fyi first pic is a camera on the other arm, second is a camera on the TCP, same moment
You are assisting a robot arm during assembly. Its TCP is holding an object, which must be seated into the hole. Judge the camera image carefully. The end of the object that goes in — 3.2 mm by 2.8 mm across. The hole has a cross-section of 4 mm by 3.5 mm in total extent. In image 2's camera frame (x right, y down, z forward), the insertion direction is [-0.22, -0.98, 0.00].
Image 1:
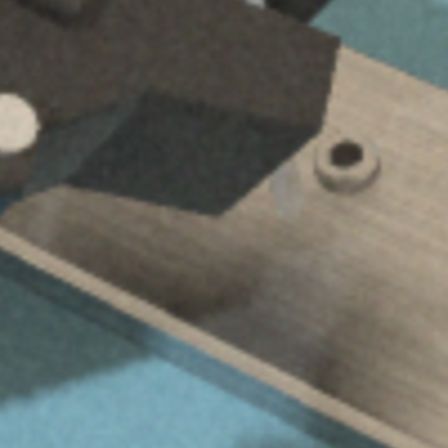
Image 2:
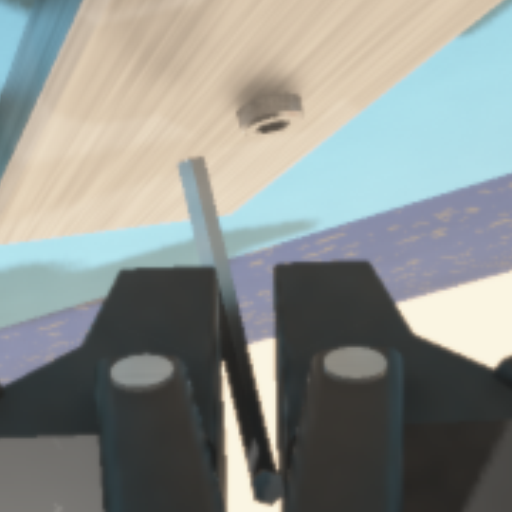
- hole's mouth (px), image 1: (345, 154)
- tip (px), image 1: (291, 207)
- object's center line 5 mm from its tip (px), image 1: (284, 175)
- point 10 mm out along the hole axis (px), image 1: (335, 91)
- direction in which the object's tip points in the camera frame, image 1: [0.05, 0.68, 0.73]
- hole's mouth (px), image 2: (273, 126)
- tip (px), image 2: (190, 161)
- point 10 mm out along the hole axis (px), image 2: (294, 221)
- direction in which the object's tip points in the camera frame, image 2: [-0.23, -0.97, 0.02]
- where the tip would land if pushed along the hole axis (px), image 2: (185, 136)
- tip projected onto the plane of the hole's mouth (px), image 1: (294, 223)
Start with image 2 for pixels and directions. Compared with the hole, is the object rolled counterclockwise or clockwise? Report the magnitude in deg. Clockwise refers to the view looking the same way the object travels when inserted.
Unclear from this view: somewhere between 1 deg clockwise and 32 deg counterclockwise. A closer look or another angle would help.
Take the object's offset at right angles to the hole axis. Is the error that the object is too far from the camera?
No
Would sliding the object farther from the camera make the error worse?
No
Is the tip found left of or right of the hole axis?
left
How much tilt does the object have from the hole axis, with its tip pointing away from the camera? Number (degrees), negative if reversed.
1
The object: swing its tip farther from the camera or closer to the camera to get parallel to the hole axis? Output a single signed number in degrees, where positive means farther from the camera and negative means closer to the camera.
-1
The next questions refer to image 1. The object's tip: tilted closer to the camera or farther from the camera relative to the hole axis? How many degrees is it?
1 deg closer
